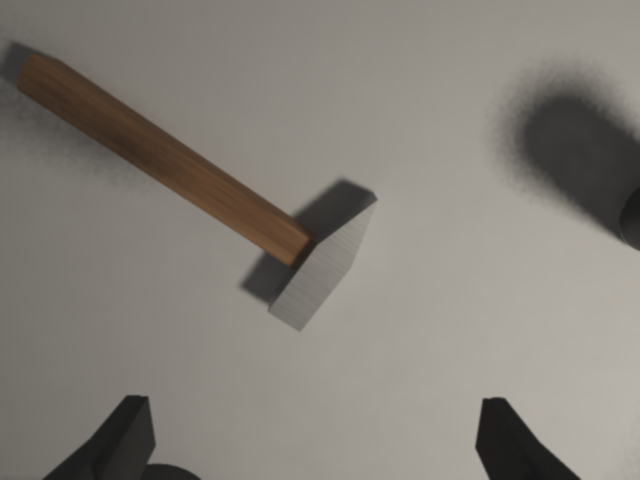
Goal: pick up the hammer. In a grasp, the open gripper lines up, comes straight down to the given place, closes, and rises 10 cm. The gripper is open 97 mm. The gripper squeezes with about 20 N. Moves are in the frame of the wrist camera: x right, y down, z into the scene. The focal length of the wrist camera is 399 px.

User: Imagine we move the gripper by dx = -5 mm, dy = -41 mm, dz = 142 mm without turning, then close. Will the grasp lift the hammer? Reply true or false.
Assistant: true
